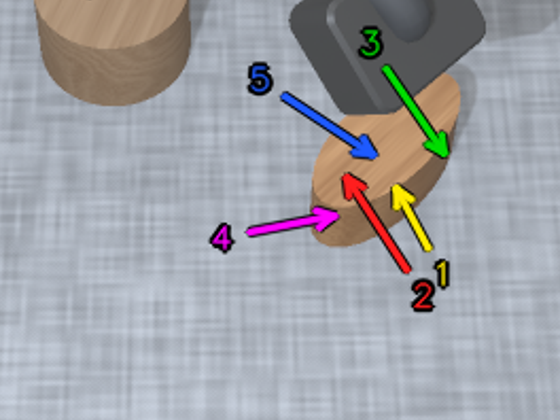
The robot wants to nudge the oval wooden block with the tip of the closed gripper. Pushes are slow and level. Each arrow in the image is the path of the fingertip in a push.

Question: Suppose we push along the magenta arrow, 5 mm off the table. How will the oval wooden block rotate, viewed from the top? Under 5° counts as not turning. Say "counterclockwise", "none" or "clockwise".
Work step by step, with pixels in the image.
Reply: The push goes from (249, 232) to (334, 215).
In the image, it goes mostly right.
The center of mass is at (384, 158). Projected to the push's height, it's at (382, 172).
The push's line passes below the center of mass.
Pushing right, below the center of mass, turns it counterclockwise.
Answer: counterclockwise
